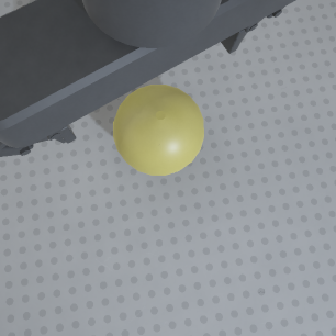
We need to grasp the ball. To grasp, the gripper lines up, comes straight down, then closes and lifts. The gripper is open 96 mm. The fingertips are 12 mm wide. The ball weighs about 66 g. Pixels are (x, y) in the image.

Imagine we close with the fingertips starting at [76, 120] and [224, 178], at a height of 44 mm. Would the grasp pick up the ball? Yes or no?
No
